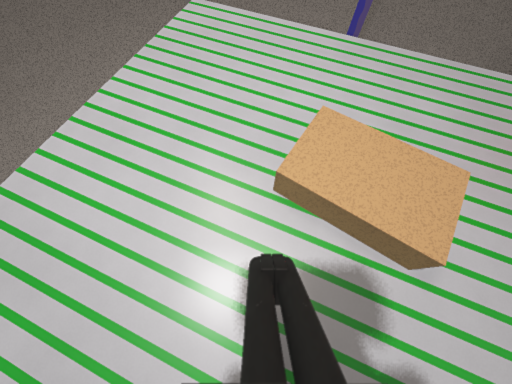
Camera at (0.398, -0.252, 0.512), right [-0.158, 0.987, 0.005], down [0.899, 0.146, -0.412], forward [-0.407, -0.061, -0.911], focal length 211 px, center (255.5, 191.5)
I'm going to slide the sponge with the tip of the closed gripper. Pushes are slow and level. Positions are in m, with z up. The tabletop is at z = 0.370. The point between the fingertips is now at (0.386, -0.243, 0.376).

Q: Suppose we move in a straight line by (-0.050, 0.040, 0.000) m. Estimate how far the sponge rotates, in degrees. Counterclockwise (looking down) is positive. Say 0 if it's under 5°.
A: 0
